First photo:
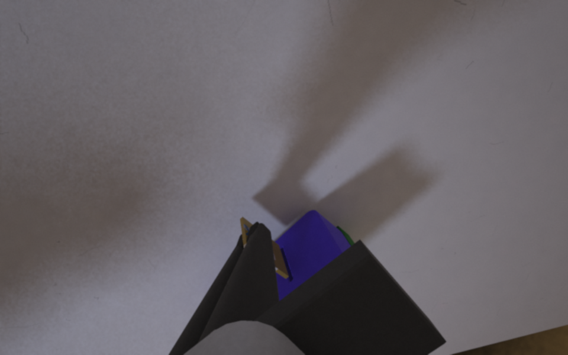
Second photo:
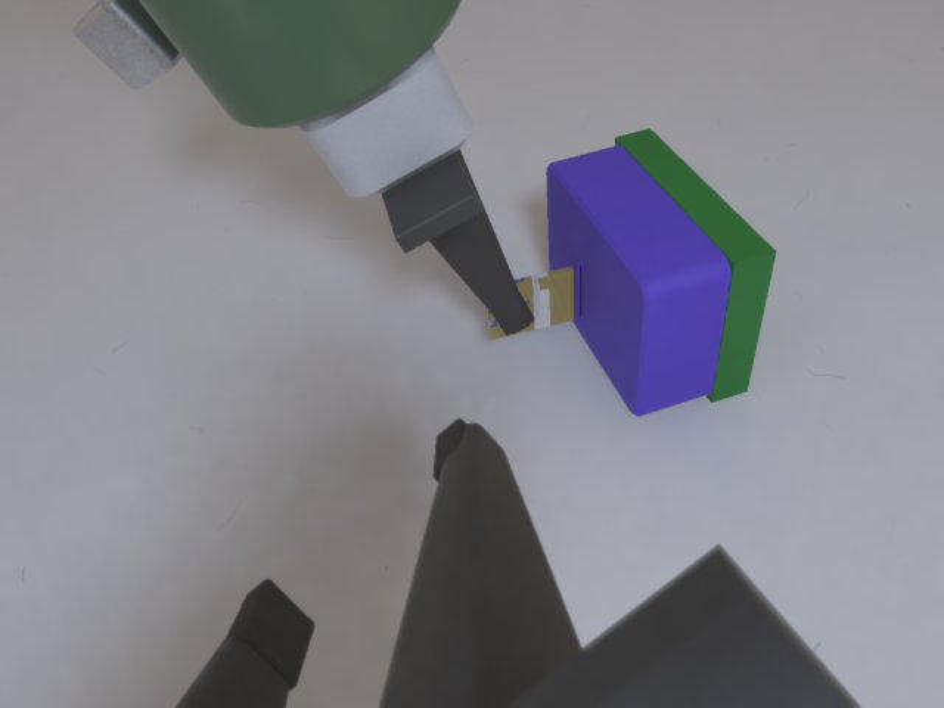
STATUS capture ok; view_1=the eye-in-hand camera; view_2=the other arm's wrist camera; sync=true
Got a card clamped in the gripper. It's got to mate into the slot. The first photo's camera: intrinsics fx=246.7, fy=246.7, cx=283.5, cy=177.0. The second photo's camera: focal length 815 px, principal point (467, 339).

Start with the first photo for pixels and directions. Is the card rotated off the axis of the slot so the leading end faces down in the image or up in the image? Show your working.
Leading end at (282, 260)
30 mm back along its center line: (245, 233)
If it were straight, that would be at (242, 236)
The difference has a component of 3.9 px up in the image
At about 2.05 px/mm, that's 3.9 / 2.05 = 1.9 mm
Its back end leans asin(1.9 / 30) = 4° that way, so its leading end points down in the image
Answer: Down
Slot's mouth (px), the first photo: (285, 262)
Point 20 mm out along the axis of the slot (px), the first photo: (260, 247)
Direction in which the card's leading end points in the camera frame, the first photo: [0.61, 0.62, 0.49]
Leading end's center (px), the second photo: (572, 293)
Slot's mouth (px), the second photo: (579, 291)
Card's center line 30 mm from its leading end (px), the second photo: (492, 313)
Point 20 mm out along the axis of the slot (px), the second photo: (527, 306)
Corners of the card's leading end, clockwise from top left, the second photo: (571, 266), (573, 269), (574, 320), (572, 316)
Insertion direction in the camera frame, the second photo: [0.95, -0.28, 0.16]
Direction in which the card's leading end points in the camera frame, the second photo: [0.97, -0.23, 0.11]
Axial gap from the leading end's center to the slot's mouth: 2.7 mm
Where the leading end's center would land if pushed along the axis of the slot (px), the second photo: (579, 291)
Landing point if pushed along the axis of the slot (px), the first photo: (285, 262)
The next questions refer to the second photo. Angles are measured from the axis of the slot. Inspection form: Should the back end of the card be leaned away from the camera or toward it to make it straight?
The back end should be leaned 3° toward the camera.
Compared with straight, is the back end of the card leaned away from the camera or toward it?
Away from the camera
